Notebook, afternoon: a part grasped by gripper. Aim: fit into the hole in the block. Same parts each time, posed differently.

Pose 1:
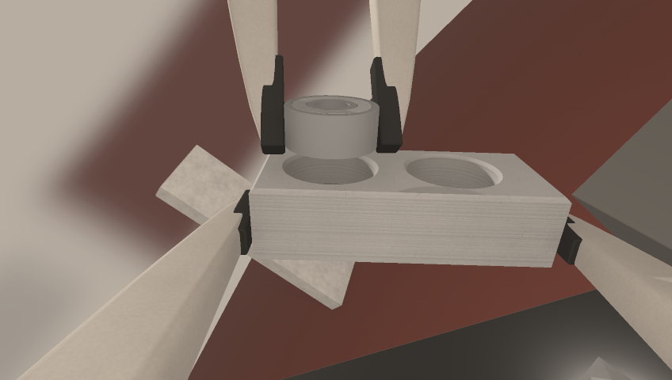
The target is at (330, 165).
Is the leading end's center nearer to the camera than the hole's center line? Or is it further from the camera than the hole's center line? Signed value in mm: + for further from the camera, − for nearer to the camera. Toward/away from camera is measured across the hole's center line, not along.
0.0
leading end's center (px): (331, 143)
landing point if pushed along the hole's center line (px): (330, 165)

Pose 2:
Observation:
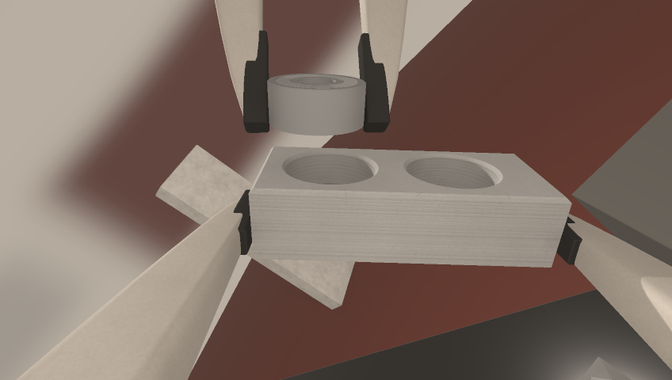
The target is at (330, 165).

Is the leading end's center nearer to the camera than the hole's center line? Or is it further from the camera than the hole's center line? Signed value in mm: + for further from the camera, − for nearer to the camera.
-0.6
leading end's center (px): (316, 122)
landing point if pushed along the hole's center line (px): (316, 165)

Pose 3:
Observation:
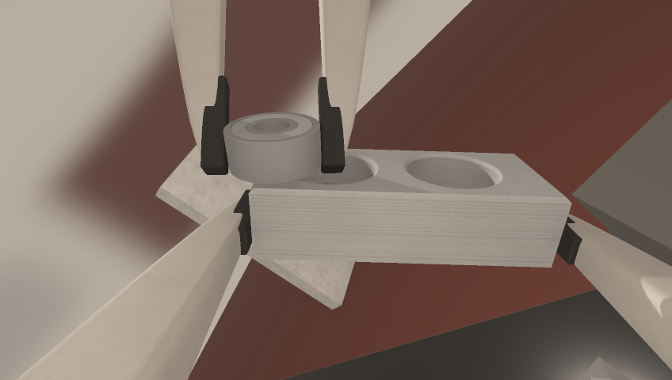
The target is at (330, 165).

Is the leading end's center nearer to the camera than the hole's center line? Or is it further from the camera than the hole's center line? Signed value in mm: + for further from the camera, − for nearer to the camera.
-1.4
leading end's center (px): (276, 163)
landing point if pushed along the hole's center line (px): (276, 167)

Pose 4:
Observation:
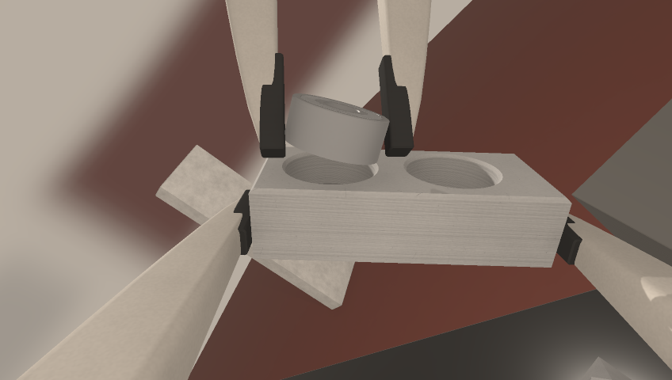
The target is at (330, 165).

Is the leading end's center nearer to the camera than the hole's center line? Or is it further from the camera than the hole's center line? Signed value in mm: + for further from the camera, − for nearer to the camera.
-7.8
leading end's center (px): (331, 147)
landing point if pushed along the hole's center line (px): (330, 173)

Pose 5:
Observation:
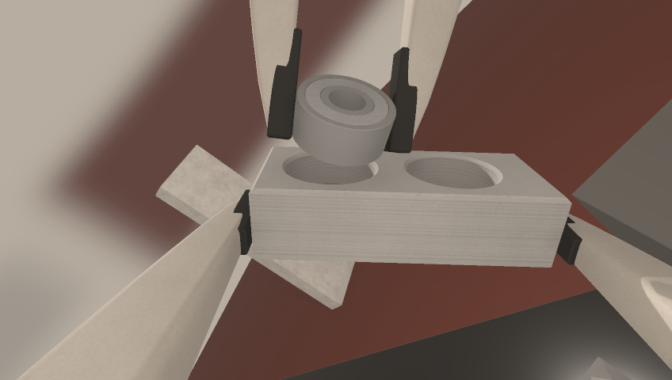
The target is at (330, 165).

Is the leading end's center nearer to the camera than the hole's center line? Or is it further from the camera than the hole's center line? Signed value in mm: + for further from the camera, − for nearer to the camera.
-3.8
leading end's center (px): (338, 135)
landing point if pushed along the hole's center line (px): (337, 169)

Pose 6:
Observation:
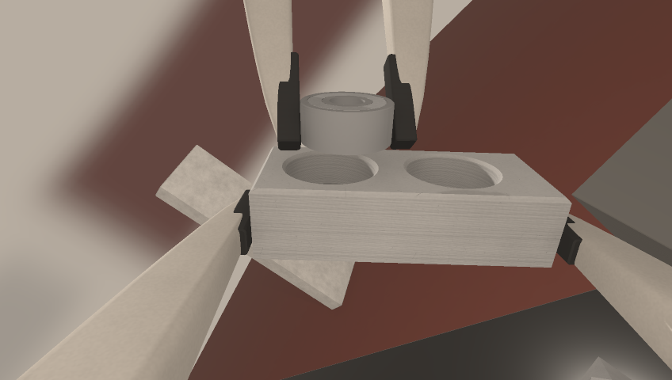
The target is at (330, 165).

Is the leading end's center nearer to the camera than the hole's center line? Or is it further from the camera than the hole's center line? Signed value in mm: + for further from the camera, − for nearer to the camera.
+2.3
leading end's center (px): (345, 139)
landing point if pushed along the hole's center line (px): (344, 163)

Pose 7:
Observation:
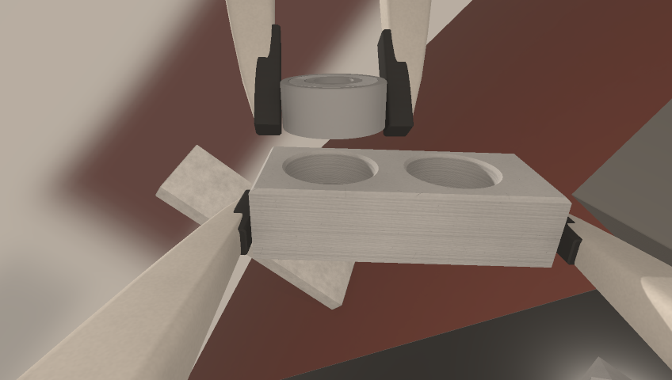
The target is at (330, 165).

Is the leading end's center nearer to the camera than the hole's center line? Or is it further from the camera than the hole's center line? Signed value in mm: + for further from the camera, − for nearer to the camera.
-11.1
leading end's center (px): (334, 125)
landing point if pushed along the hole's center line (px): (332, 177)

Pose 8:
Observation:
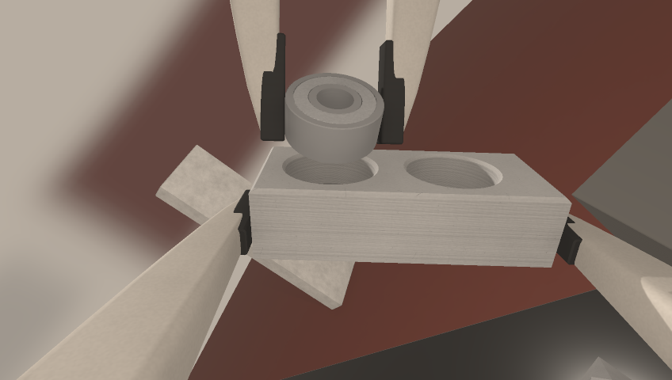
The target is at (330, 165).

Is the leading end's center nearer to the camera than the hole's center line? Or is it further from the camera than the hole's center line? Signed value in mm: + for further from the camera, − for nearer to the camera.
0.0
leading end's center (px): (331, 132)
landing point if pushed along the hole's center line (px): (330, 165)
